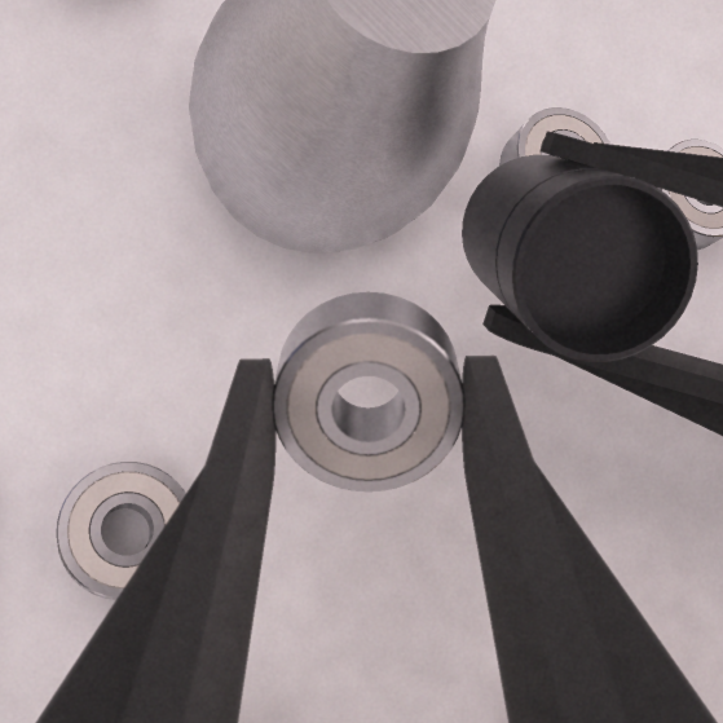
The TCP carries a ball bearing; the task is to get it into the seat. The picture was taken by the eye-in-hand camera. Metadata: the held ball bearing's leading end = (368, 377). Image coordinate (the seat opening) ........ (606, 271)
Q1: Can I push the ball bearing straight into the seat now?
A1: Not yet. Swing the ball bearing's tail end 4° to the right and 8° toward the top of the picture, pivoting on its leading end. Move the ball bearing 35.4 mm to the right and 12.3 mm toward the top of the picture. Then push it straight in.
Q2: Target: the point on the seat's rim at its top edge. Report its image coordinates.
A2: (612, 184)
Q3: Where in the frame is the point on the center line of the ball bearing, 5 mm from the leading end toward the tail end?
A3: (368, 392)
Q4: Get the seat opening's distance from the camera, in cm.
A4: 15.0 cm
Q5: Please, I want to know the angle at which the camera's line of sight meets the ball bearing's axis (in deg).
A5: 25°
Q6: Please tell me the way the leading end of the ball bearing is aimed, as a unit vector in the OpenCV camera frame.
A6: [0.01, -0.39, 0.92]
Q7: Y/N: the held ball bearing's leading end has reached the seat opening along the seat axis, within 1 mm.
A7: no
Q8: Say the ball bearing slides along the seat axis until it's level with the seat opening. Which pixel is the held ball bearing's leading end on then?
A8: (362, 357)
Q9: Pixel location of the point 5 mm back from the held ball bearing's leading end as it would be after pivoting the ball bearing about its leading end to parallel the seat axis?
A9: (371, 387)
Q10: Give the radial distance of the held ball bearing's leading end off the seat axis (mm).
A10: 37.5 mm
